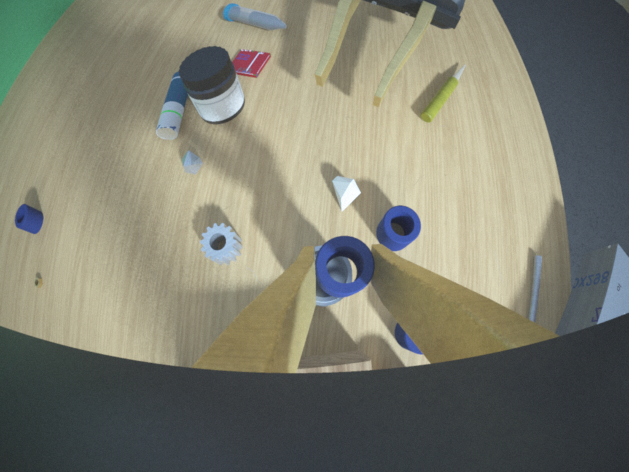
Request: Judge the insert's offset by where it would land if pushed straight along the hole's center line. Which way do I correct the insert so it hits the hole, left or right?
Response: left
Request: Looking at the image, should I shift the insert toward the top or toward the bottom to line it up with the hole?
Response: Shift it toward the top of the image.
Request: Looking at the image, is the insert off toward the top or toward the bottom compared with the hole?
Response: It's off toward the bottom of the image.
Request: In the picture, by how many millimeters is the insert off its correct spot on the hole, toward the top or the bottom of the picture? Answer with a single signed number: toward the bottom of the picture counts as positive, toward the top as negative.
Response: +1 mm
